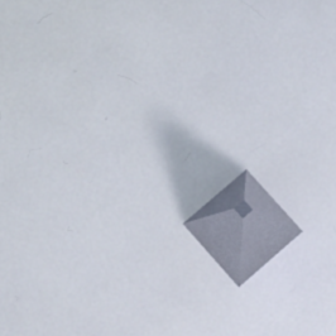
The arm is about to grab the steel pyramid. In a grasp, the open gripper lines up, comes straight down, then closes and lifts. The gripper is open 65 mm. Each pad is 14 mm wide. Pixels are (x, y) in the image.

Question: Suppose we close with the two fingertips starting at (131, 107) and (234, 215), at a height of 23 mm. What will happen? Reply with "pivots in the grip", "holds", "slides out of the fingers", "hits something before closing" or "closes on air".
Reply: hits something before closing
